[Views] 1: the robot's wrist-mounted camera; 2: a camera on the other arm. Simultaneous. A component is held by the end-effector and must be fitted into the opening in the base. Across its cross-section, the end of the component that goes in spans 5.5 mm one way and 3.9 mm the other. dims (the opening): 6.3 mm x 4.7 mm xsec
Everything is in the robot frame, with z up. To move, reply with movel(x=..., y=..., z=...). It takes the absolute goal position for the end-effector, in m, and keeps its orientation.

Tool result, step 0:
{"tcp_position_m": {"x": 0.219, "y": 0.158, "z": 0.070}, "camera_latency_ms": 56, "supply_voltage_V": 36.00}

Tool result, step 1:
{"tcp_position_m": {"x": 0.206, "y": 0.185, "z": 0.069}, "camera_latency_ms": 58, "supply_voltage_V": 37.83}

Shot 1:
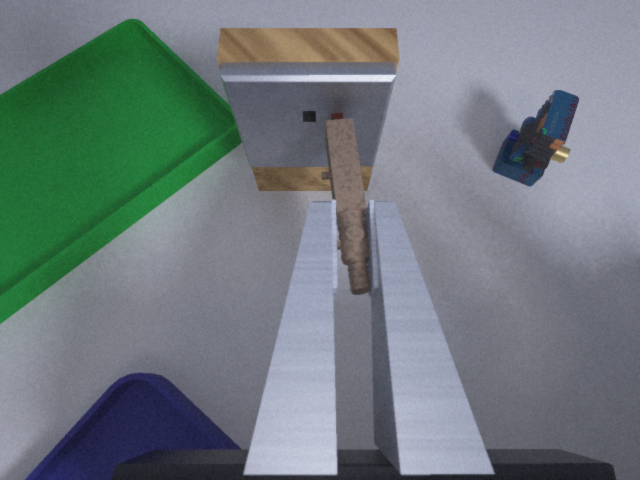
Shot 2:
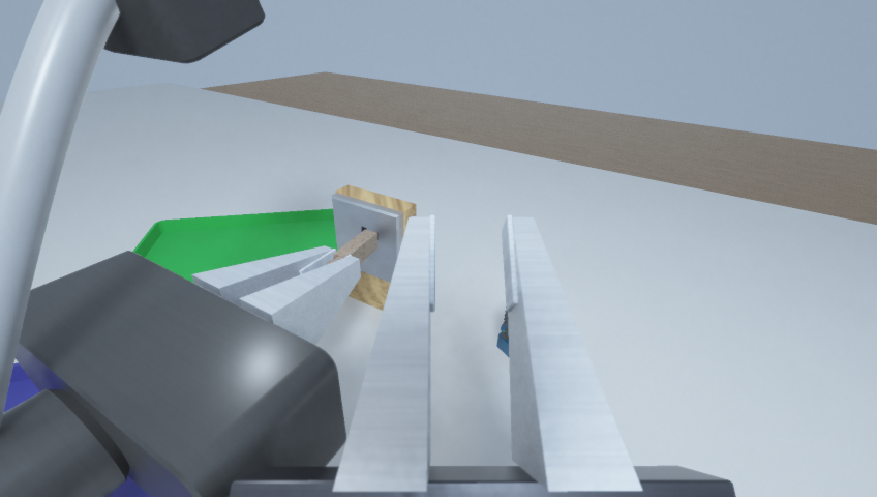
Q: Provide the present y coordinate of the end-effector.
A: 0.185
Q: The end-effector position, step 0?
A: {"x": 0.219, "y": 0.158, "z": 0.070}
